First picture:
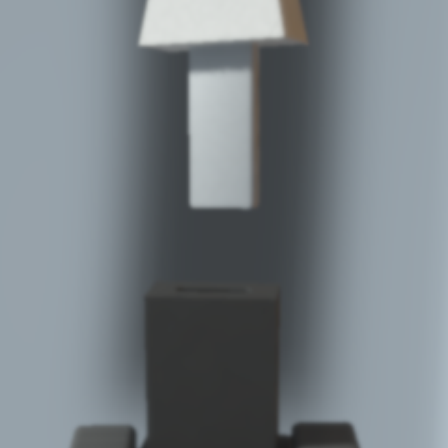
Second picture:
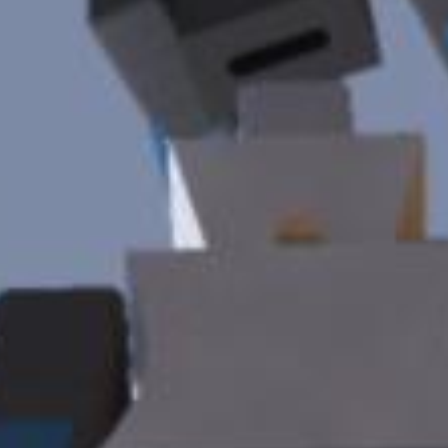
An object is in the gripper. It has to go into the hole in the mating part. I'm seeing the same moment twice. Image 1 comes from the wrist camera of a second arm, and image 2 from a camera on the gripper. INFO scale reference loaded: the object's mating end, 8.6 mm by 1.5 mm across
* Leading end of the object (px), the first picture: (223, 207)
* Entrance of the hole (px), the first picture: (213, 289)
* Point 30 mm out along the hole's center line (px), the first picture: (212, 32)
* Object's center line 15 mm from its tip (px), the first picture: (223, 78)
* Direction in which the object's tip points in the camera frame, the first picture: [0.01, 0.99, 0.10]
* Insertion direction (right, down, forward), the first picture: [0.01, 0.98, 0.19]
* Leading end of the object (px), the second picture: (295, 90)
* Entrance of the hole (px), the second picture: (279, 52)
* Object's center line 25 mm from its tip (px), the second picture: (299, 223)
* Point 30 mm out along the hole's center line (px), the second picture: (299, 231)
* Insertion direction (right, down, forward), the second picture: [-0.03, -0.40, 0.92]
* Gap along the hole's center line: 0.99 cm
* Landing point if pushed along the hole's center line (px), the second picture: (289, 38)
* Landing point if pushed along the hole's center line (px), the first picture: (224, 288)
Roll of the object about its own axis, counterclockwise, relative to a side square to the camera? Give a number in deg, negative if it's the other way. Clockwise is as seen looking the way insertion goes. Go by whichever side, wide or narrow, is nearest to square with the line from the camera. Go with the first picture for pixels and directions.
-24
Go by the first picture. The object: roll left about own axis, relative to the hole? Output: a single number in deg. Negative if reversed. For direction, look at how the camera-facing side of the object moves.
18
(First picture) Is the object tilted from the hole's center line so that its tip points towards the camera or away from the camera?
Towards
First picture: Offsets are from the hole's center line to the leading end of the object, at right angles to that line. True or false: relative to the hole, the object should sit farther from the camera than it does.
False
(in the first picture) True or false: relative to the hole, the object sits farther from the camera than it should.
True
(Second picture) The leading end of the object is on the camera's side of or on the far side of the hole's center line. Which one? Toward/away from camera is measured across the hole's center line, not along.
Camera's side
